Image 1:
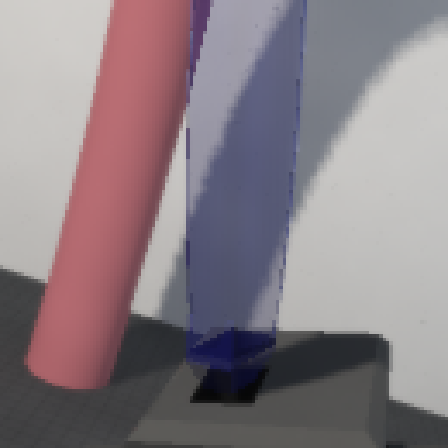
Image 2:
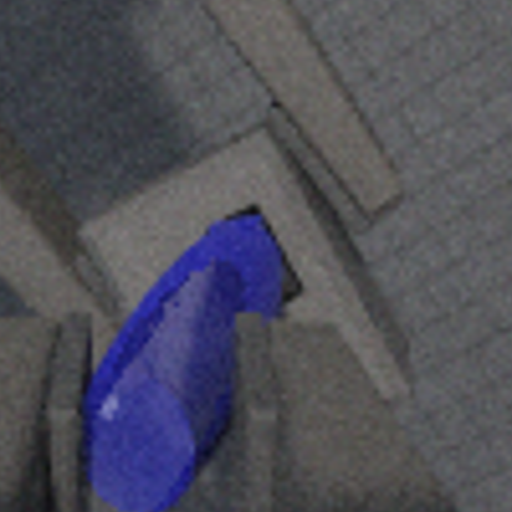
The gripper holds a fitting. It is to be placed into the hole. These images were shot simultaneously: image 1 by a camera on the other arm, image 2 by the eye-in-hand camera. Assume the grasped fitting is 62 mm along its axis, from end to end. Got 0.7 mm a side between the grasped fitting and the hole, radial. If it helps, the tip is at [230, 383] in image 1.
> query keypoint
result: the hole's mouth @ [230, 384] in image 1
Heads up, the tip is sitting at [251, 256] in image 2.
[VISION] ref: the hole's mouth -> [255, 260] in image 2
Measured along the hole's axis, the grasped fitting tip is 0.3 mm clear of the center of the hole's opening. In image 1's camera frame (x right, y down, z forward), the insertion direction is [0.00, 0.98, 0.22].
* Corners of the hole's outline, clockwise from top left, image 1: [211, 365], [269, 367], [252, 405], [187, 402]
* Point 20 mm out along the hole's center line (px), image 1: [228, 210]
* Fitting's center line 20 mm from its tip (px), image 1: [239, 208]
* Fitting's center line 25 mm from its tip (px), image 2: [216, 311]
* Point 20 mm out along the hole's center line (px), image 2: [238, 297]
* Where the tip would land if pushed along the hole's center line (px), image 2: [251, 256]
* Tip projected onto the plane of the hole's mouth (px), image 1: [230, 386]

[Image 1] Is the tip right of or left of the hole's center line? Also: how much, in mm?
0.0 mm

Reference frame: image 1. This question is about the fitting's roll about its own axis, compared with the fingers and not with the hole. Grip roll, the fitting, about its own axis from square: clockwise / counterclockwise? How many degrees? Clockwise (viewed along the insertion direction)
12.6° counterclockwise

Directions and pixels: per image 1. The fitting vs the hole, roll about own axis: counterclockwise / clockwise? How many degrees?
17.8° clockwise

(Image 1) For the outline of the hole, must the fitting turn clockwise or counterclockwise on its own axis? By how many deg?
17.8° counterclockwise

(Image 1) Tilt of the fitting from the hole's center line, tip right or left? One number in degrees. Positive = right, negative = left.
-3.5

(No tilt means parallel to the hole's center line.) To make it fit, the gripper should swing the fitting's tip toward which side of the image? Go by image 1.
Right
